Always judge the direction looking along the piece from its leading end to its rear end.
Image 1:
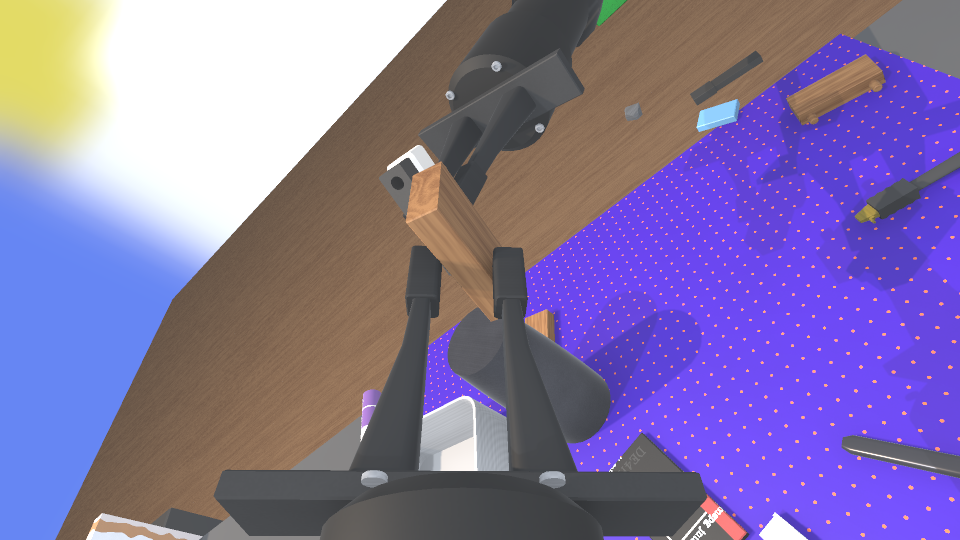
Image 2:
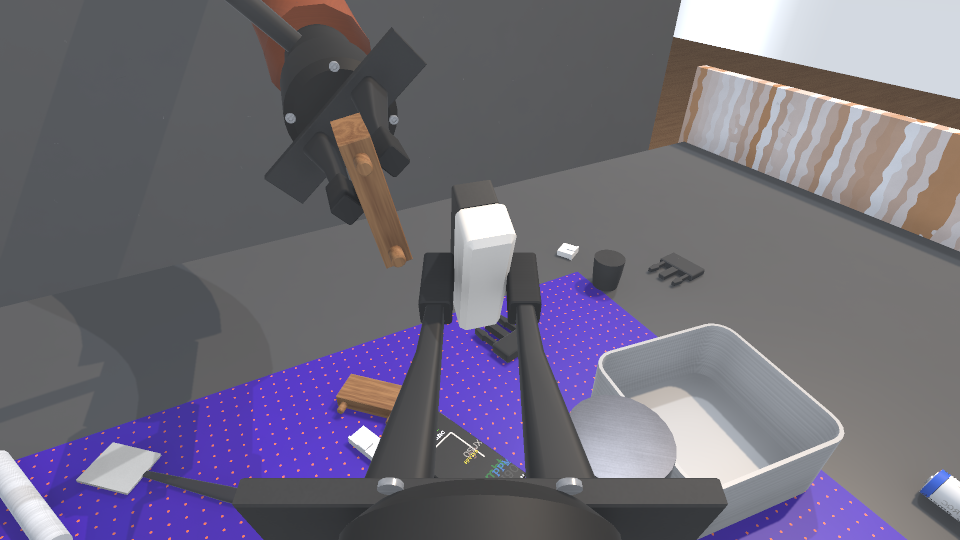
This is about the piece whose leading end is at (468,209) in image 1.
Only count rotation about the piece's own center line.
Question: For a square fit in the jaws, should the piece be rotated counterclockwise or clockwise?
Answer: counterclockwise

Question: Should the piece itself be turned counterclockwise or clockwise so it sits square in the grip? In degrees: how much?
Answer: 30.8° counterclockwise

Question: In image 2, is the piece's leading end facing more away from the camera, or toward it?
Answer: toward

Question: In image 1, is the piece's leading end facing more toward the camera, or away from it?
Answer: away
